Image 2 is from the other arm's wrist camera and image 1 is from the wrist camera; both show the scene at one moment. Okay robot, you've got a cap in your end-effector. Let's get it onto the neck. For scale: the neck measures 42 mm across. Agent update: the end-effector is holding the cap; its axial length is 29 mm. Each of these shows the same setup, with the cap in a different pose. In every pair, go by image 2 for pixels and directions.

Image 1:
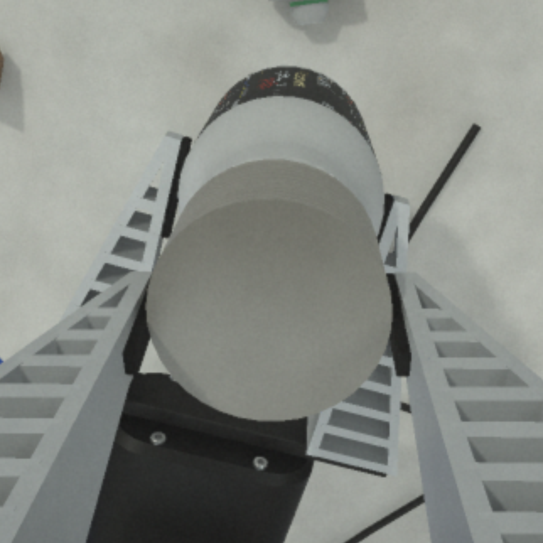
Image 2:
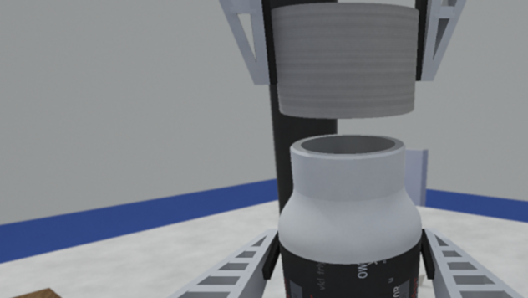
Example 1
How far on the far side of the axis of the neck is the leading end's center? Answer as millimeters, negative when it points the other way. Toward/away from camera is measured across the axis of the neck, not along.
0.0
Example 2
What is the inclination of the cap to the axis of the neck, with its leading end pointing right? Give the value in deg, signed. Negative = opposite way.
0
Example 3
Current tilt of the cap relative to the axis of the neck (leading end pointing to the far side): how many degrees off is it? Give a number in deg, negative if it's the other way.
0
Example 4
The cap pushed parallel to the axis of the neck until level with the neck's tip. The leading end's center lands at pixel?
(348, 143)

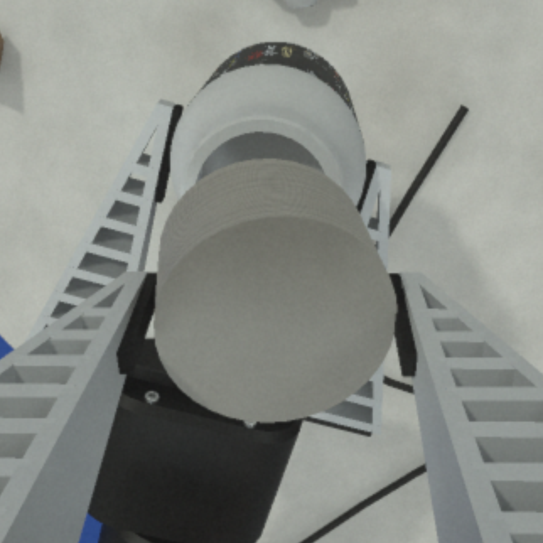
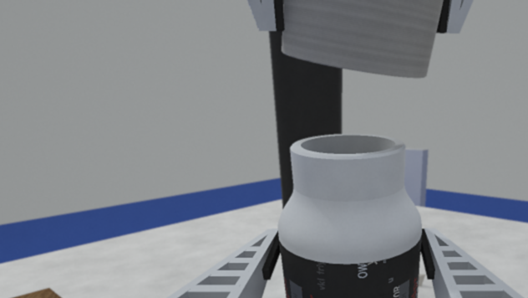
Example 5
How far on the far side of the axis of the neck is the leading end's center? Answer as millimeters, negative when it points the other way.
-4.6
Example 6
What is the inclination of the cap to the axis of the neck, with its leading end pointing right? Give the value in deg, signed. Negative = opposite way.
-9
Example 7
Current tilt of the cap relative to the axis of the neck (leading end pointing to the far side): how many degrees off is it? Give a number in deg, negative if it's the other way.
4
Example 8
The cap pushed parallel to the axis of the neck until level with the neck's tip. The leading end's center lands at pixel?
(356, 146)

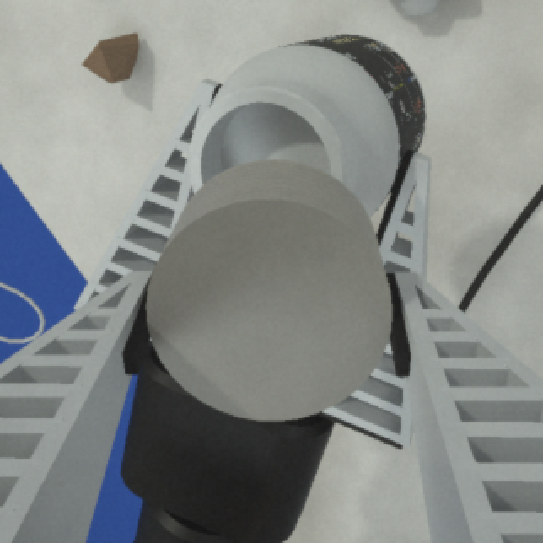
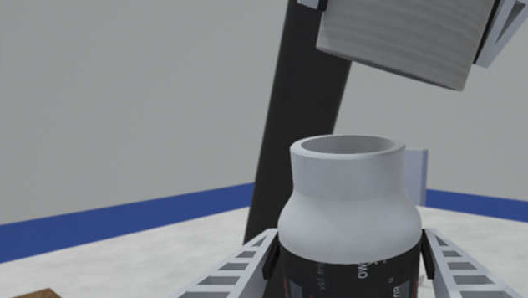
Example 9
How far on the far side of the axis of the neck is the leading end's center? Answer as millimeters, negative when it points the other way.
-10.7
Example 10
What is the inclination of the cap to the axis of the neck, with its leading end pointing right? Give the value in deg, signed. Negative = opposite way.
-16
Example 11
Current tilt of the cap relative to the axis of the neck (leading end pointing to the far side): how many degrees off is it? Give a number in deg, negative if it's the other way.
-2
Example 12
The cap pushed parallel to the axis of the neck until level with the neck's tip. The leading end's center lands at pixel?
(388, 149)
